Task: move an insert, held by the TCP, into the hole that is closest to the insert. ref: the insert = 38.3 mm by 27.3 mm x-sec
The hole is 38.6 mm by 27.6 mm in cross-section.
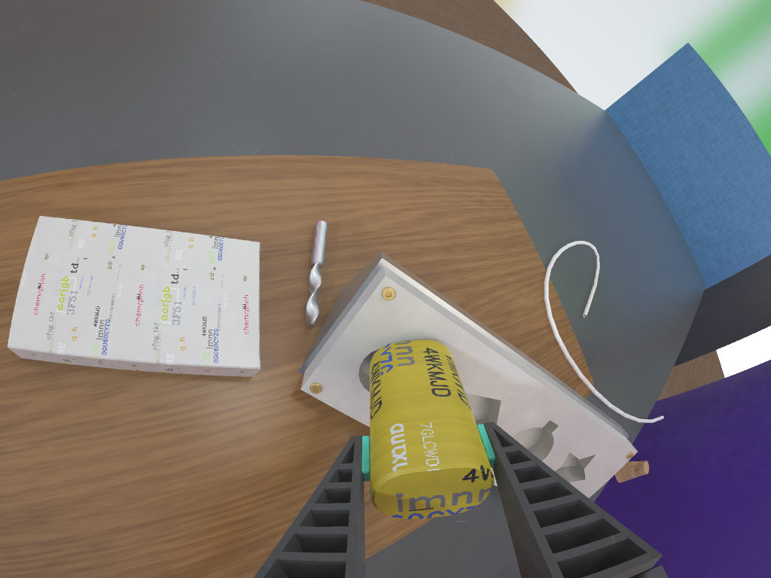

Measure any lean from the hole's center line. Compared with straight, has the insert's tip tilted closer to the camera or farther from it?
Closer to the camera.
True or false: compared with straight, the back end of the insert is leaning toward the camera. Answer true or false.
false
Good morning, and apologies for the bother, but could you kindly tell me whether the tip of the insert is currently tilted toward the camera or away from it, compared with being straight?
Toward
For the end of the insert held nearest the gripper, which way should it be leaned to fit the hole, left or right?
right
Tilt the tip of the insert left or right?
Left
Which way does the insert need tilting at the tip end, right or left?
Left
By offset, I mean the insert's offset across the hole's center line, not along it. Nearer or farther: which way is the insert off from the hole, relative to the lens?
Nearer
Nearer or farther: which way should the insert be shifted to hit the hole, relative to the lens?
Farther
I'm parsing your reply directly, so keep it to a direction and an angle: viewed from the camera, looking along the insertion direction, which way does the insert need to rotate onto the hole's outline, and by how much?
clockwise 40°
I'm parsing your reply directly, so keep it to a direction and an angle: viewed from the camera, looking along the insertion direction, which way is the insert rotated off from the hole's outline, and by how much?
counterclockwise 40°
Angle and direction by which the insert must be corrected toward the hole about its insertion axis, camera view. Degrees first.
40° clockwise
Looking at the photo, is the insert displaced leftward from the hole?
No
